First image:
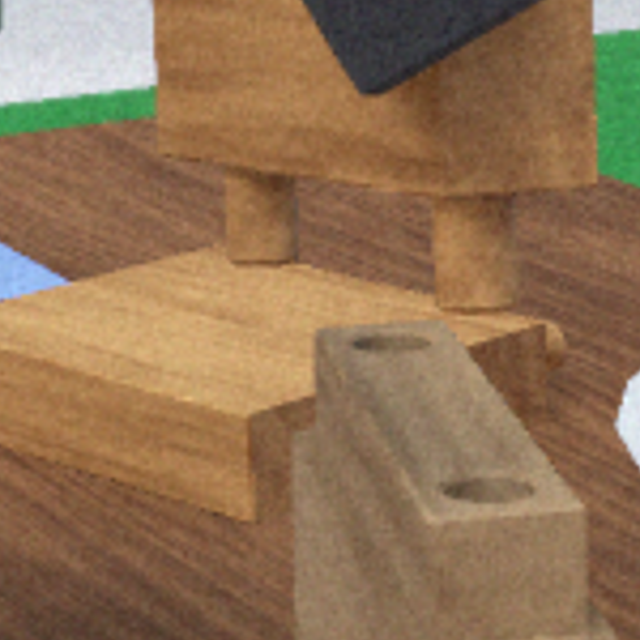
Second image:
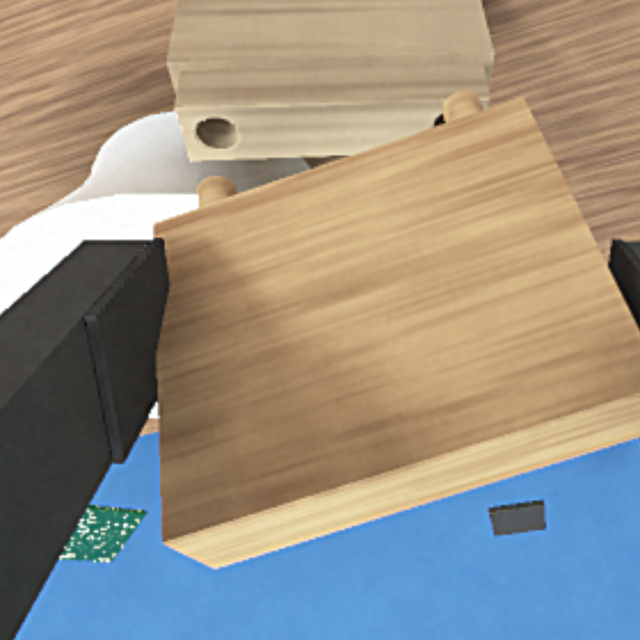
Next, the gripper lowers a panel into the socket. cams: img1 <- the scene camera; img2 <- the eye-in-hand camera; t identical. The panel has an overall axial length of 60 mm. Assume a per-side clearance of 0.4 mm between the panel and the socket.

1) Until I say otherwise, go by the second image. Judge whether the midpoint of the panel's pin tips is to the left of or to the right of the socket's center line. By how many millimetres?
0.0 mm

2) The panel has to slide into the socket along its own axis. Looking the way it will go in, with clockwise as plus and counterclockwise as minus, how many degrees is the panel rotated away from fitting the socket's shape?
-15°

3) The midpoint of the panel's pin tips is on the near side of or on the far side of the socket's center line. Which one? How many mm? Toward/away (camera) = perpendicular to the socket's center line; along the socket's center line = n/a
6.1 mm to the near side

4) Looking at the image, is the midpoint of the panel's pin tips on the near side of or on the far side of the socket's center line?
near side

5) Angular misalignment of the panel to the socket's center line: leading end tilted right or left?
left

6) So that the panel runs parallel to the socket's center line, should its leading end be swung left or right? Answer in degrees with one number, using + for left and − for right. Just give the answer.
-8

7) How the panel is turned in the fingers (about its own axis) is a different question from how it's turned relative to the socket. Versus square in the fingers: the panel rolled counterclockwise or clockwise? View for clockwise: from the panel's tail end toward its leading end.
counterclockwise

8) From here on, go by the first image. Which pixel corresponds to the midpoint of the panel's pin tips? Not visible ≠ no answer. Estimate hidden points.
[362, 285]

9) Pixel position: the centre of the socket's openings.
[437, 407]

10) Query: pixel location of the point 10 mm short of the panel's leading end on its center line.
[358, 165]

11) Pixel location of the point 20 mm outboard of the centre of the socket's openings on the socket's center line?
[434, 176]

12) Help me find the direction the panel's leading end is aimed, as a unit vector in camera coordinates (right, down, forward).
[0.03, 1.00, 0.08]

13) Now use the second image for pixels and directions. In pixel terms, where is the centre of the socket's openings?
[336, 131]

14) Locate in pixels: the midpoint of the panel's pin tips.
[337, 146]

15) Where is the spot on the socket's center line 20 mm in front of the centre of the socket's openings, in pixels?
[339, 212]

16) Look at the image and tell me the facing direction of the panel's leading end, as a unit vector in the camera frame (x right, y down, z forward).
[-0.23, -0.79, 0.57]

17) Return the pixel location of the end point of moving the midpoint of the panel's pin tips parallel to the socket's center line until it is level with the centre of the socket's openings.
[335, 103]

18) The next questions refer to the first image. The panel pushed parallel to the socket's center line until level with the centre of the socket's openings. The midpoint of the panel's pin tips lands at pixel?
[365, 412]

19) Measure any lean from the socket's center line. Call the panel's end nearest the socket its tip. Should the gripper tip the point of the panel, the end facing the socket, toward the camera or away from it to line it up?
Away from it

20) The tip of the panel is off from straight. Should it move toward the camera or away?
away
